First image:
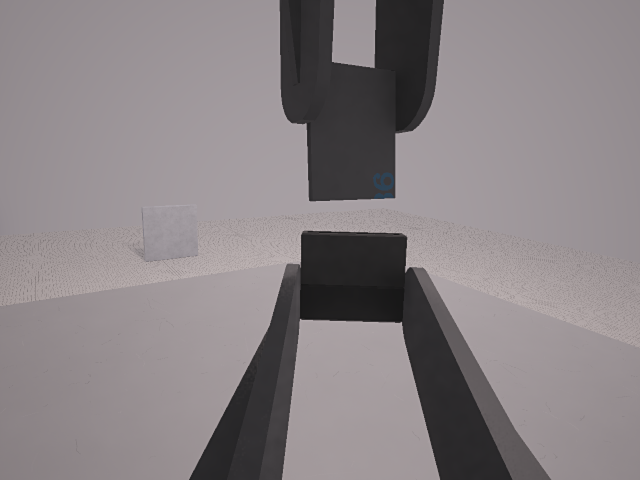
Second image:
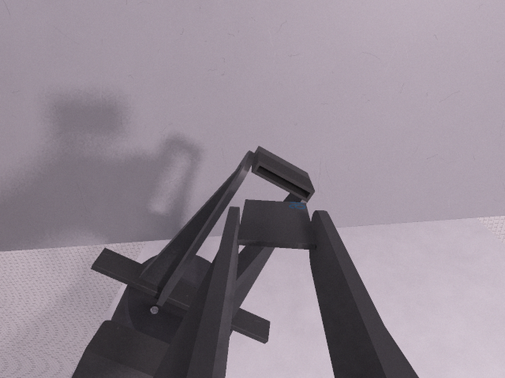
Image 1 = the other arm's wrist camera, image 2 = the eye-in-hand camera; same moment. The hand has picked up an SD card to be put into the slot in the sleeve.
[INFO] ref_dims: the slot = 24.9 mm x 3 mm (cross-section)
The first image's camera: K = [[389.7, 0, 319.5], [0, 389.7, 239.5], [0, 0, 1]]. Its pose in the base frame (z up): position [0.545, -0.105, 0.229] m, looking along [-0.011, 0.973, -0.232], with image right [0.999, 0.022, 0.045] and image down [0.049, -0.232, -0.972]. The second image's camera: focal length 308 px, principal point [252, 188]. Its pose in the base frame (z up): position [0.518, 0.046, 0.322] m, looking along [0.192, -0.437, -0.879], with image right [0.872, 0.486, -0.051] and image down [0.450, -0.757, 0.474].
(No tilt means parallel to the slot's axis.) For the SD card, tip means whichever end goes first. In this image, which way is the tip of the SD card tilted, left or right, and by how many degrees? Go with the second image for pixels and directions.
Right, 2 degrees

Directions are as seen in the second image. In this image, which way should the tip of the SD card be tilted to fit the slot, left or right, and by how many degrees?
Left, 2 degrees

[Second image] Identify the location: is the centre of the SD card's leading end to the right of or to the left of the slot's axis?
Left

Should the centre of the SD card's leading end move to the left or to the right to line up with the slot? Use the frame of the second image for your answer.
Right

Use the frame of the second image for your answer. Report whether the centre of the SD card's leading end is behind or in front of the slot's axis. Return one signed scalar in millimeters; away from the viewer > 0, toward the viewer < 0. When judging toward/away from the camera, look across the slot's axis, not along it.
5

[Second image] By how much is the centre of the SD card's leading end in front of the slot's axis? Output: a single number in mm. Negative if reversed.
-5

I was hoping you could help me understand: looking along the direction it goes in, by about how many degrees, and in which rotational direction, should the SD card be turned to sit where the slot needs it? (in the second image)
27° clockwise

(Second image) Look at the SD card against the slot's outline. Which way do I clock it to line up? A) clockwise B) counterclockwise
A

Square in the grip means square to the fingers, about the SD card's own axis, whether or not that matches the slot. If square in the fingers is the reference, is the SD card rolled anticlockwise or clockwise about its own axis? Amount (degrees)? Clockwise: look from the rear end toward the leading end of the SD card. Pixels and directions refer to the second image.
0 degrees

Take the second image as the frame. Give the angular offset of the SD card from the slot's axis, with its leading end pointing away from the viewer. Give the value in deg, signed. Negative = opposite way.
3

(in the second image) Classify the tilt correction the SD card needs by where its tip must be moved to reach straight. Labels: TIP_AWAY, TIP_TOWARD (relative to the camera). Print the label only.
TIP_TOWARD
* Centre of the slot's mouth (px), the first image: [353, 232]
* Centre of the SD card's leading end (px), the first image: [354, 199]
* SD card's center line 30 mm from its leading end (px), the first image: [352, 74]
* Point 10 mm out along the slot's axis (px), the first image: [354, 195]
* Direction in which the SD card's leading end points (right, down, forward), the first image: [0.03, 0.99, 0.12]
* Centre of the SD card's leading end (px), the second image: [275, 203]
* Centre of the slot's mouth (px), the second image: [283, 182]
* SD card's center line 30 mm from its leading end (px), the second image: [276, 241]
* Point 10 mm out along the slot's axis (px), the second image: [285, 191]
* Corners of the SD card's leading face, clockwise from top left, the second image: [245, 199], [305, 202], [305, 207], [245, 203]
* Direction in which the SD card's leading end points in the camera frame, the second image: [0.06, -0.35, 0.93]
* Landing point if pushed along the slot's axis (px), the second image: [274, 193]
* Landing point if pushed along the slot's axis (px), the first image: [352, 236]
